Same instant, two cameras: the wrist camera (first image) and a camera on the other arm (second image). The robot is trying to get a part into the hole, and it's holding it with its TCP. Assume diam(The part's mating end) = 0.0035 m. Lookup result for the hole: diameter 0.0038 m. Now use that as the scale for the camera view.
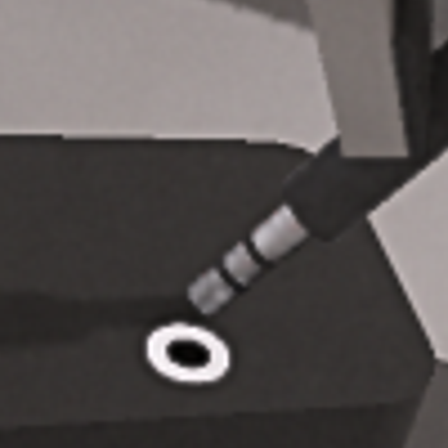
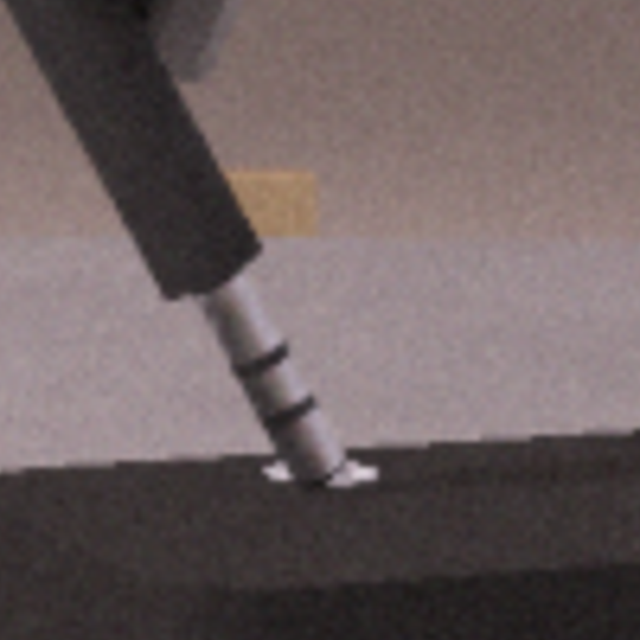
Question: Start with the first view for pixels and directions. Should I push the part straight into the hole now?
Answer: Not yet. Swing the part's top 29° left and 2° toward the camera, pivoting on its tip. Move the part 5.9 mm toward the camera. Then guide it straight in.
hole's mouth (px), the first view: (188, 353)
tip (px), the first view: (200, 302)
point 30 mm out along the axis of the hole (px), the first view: (264, 50)
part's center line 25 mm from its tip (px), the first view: (406, 130)
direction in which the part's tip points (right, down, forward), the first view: [-0.74, 0.52, 0.43]
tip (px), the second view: (324, 478)
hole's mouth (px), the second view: (321, 472)
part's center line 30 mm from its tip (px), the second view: (86, 36)
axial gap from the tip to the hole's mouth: 0.7 mm
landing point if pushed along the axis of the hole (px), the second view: (324, 491)
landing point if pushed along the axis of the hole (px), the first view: (199, 309)
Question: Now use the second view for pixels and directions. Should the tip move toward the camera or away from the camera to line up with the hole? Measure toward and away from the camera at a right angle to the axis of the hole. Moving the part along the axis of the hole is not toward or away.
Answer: away
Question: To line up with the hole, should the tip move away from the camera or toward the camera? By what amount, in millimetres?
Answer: away, 5.9 mm
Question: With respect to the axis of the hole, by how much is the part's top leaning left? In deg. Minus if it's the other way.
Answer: 29
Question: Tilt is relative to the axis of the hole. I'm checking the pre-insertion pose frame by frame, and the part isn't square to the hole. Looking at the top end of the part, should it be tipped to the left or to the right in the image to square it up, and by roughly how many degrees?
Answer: To the right, about 29°
